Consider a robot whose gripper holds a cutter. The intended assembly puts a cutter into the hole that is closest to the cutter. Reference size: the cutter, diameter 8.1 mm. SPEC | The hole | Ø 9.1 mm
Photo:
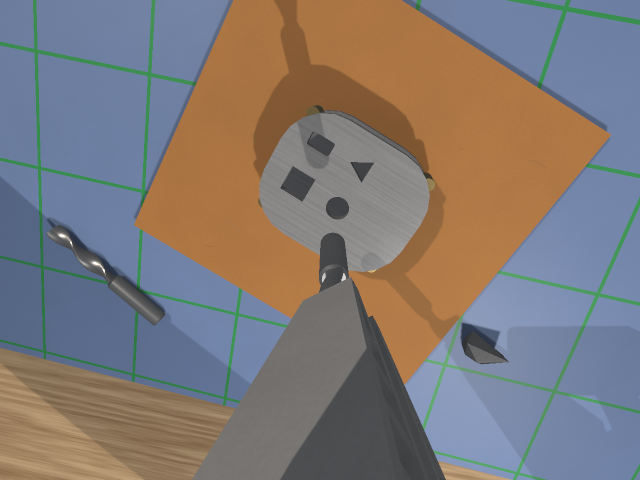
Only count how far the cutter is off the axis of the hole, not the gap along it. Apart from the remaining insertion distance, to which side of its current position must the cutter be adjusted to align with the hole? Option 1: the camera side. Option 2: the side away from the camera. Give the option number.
1

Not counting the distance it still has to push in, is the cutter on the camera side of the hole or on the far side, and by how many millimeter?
On the far side, 3 mm.

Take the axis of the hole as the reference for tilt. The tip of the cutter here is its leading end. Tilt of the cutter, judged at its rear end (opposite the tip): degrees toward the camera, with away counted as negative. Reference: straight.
4°

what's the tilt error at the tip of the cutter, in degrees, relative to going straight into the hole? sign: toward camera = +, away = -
-4°

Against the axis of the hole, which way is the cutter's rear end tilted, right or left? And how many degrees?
right, 6°

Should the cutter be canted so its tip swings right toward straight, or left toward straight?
Right

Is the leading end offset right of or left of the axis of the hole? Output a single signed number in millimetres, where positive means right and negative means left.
3

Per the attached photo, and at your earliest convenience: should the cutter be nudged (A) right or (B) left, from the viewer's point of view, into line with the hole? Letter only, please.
B
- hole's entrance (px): (337, 208)
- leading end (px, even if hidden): (332, 243)
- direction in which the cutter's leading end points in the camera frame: [0.02, -0.30, 0.95]
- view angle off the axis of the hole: 16°
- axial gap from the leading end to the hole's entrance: 30 mm
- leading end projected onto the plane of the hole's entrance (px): (341, 218)
